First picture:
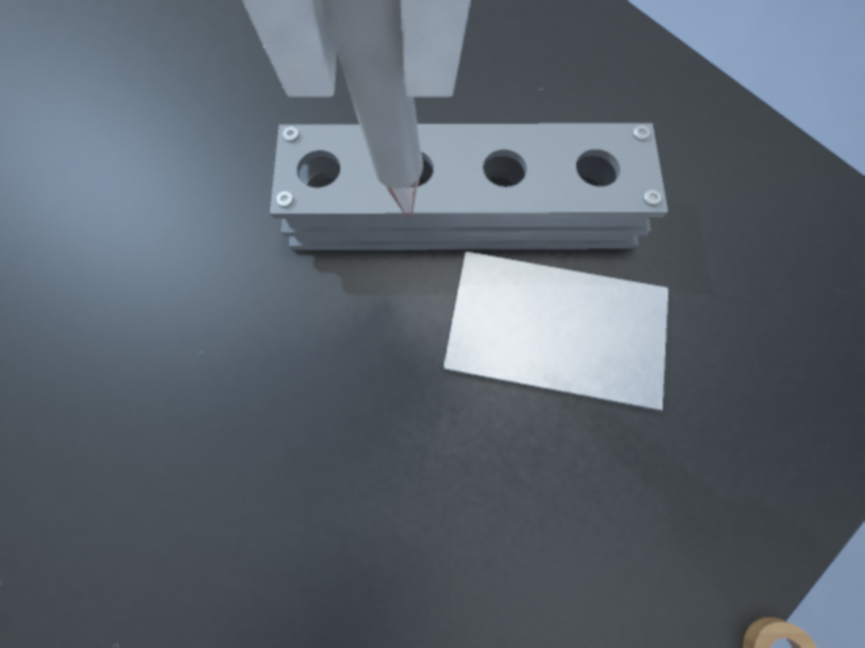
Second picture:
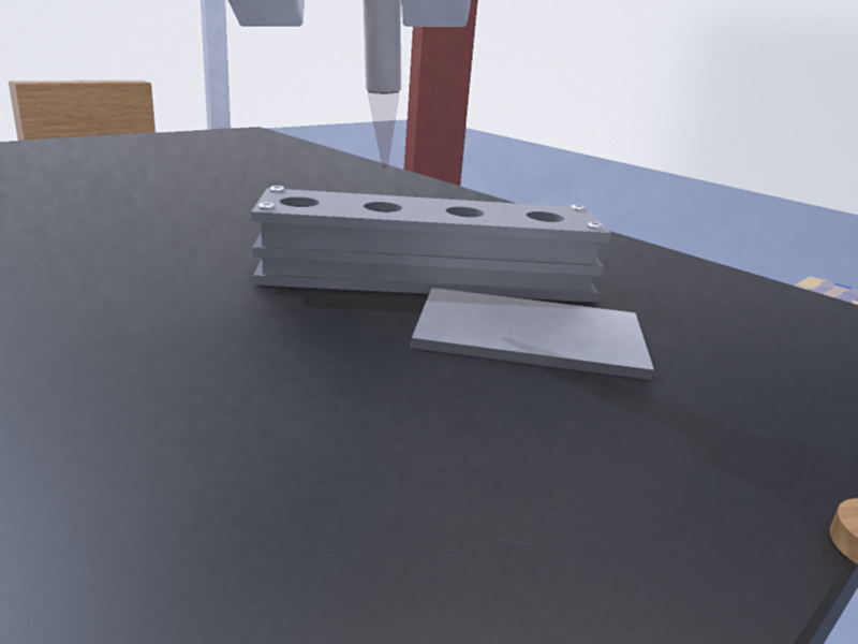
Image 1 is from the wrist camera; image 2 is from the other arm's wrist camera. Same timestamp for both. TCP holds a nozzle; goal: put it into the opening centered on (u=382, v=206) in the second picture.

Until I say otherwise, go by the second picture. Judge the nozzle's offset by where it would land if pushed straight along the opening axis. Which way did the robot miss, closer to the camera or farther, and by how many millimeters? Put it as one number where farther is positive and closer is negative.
-35 mm

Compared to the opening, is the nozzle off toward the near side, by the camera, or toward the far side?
Toward the near side, 35 mm.

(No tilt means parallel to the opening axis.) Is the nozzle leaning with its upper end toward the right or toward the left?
Its upper end is leaning toward the left.

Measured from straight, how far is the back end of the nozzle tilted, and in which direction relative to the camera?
3°, toward the camera

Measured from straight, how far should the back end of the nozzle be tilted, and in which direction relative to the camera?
3°, away from the camera
